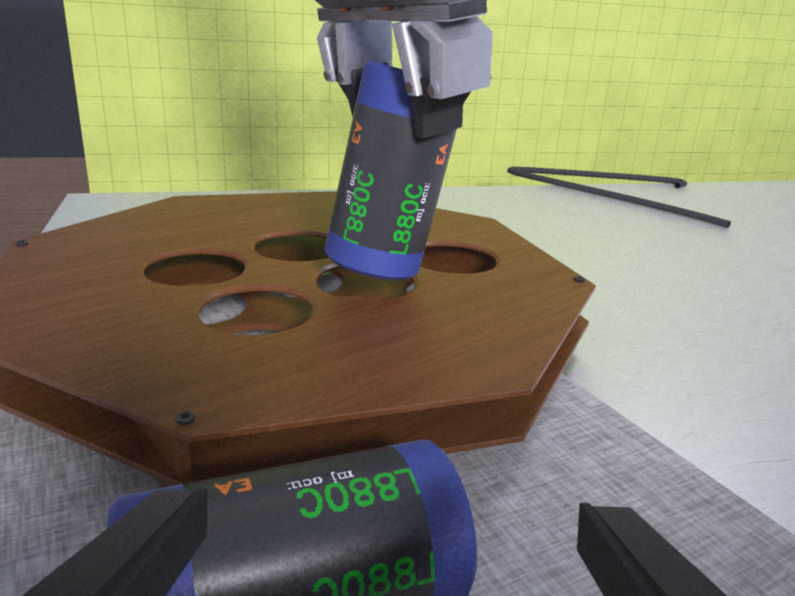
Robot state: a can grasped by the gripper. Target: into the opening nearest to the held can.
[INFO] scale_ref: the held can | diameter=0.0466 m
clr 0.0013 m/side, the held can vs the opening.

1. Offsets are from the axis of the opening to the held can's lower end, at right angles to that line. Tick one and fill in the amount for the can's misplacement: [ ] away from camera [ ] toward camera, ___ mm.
Toward camera, 7.3 mm
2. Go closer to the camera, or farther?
Farther.
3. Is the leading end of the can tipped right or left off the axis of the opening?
left
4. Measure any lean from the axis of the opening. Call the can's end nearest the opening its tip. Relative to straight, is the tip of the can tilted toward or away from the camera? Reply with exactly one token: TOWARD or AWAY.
TOWARD
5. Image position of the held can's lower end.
(371, 263)
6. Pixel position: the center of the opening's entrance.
(365, 278)
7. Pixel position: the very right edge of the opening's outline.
(414, 280)
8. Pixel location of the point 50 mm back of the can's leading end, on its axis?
(395, 161)
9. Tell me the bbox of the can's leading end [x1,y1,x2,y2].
[327, 248, 413, 279]
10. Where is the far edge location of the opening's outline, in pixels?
(366, 261)
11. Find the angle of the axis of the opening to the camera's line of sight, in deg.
68.1°
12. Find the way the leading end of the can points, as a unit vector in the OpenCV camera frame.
[-0.24, 0.92, 0.32]
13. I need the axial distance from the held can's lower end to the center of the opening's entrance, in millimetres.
11.1 mm
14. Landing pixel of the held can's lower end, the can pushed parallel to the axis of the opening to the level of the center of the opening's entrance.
(370, 284)
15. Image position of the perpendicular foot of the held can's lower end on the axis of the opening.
(366, 258)
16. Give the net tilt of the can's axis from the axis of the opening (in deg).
11.7°
